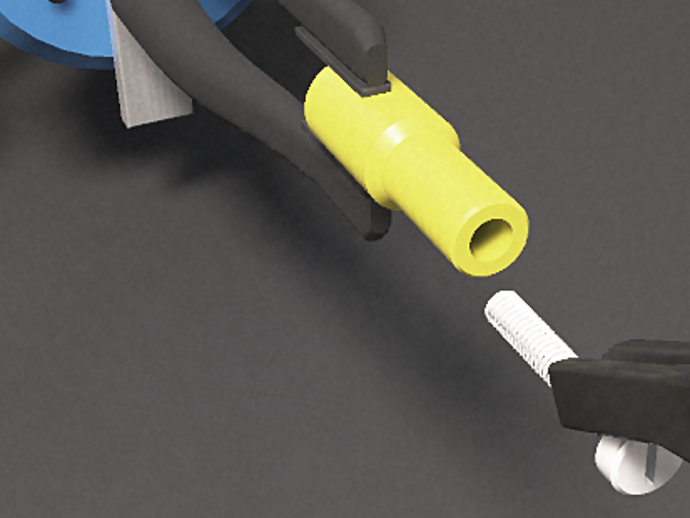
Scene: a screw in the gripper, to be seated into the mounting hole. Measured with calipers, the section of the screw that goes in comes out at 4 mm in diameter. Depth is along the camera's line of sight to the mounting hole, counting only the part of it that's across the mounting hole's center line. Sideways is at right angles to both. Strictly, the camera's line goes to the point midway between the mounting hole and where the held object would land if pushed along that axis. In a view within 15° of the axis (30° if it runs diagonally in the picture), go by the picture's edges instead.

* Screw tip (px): [501, 306]
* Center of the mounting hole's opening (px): [491, 240]
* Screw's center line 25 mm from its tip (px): [639, 450]
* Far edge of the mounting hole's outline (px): [504, 253]
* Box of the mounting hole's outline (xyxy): [469, 218, 513, 261]
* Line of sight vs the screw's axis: 44 degrees
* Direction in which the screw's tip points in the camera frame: [-0.34, -0.47, 0.82]
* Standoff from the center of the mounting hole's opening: 7.8 mm
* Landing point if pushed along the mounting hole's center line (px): [466, 269]

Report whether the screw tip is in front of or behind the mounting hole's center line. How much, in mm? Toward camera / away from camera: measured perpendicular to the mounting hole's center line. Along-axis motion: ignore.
Behind, 0.5 mm

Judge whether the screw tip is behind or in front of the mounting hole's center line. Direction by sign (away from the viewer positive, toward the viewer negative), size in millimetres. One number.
0.5

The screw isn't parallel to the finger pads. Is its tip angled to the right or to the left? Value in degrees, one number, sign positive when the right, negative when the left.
0

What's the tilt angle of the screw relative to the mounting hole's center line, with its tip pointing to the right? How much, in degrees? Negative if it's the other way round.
0
